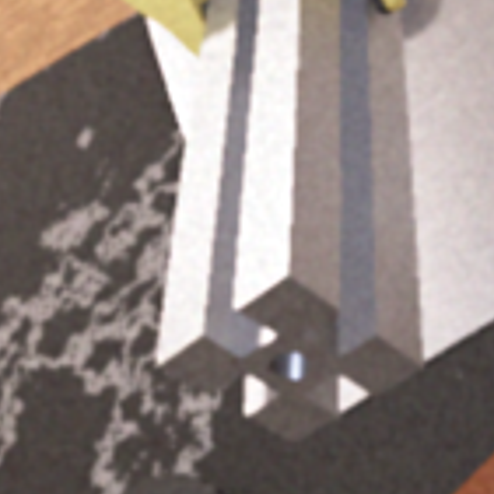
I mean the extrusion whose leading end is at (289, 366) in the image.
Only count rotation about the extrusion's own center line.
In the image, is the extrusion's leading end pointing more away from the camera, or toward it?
Toward
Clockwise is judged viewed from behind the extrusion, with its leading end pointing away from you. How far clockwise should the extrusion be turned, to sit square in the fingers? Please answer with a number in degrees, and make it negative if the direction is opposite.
-14
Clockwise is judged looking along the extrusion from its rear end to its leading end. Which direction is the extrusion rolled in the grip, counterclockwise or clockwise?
Clockwise
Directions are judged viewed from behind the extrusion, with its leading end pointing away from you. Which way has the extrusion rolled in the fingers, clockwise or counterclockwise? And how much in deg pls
Clockwise, 14°
